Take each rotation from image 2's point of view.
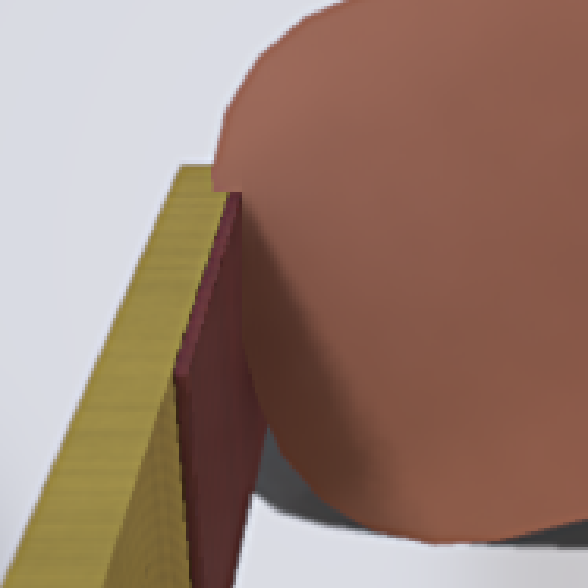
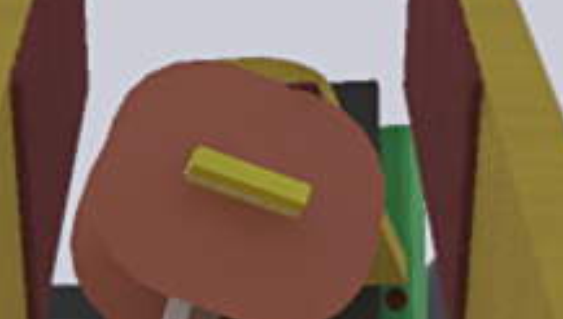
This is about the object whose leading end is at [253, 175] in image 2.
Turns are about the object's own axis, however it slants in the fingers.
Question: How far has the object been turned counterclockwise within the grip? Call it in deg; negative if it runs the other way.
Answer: -13.9
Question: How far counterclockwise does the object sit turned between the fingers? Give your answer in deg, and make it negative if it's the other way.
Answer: -13.9
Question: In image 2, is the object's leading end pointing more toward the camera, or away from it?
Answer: Toward
